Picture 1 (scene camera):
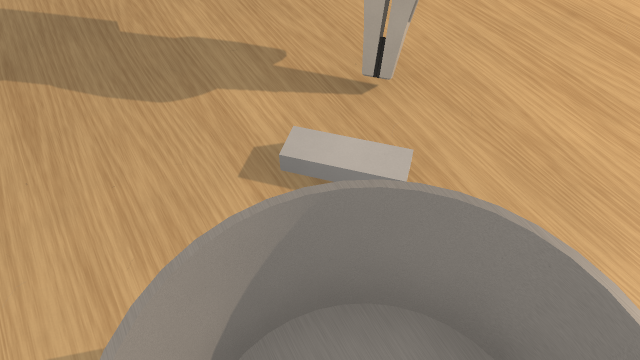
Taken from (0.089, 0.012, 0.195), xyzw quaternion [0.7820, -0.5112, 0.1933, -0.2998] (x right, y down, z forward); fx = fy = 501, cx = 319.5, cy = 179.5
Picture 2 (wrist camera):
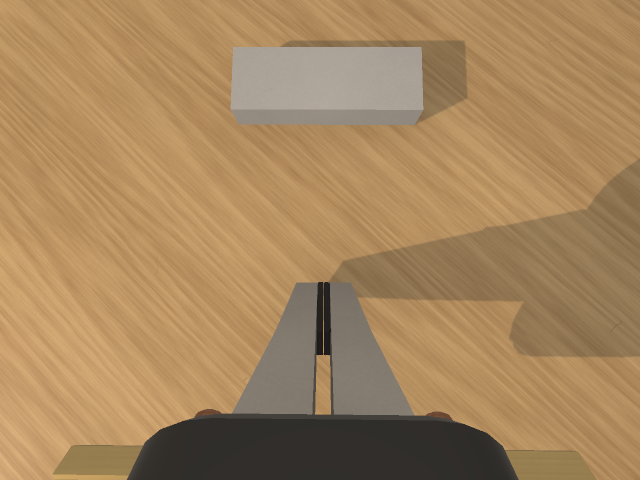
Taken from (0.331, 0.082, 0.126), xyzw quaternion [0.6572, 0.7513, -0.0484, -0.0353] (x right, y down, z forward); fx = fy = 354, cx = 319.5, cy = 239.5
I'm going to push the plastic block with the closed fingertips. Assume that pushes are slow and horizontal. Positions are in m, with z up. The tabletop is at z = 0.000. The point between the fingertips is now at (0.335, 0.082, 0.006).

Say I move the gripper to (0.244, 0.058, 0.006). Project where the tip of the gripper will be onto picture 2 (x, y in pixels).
(291, 35)

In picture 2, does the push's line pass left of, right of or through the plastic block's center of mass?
Left of it

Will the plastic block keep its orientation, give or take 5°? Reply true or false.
false
